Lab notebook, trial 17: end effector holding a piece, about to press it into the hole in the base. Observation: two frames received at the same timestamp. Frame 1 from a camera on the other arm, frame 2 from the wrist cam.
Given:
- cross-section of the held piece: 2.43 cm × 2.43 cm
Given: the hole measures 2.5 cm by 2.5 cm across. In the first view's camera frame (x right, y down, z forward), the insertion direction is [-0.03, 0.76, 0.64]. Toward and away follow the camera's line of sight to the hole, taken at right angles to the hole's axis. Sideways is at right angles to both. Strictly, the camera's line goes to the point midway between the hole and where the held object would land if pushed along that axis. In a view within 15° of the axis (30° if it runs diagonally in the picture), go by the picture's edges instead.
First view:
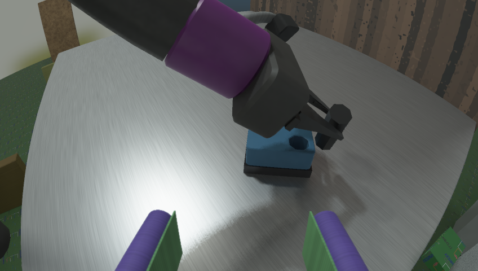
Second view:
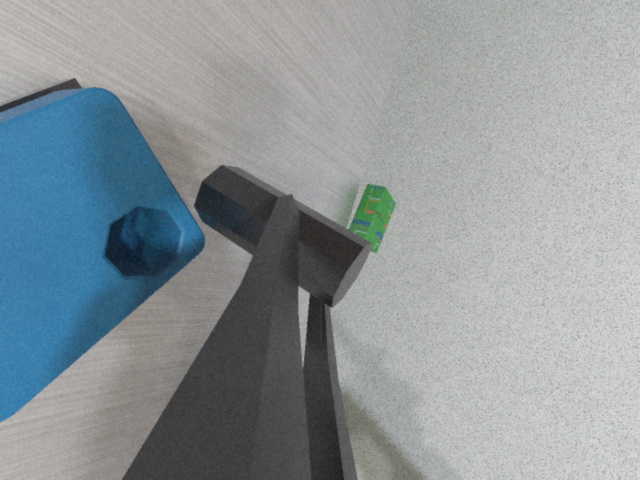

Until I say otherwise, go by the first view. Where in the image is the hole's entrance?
(299, 142)
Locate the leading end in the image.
(324, 141)
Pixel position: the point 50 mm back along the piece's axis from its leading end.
(337, 119)
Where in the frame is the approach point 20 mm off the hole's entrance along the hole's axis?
(302, 129)
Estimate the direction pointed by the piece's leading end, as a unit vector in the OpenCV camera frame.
[0.02, 0.48, 0.88]
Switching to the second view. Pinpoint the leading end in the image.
(220, 194)
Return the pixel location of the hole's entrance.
(147, 243)
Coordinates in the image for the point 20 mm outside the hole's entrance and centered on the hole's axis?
(178, 258)
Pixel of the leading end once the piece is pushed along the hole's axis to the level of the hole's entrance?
(213, 192)
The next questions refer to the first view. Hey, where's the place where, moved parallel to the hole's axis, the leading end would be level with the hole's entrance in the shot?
(323, 143)
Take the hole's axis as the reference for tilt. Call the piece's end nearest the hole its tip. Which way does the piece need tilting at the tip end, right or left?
Right
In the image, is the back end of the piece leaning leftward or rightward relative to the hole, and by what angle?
Rightward, 6°
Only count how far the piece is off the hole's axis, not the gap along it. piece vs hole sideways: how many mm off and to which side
30.2 mm, right
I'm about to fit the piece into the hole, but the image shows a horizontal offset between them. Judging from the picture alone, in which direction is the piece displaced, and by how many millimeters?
Right, 30.2 mm.
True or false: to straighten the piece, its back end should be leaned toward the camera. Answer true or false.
false
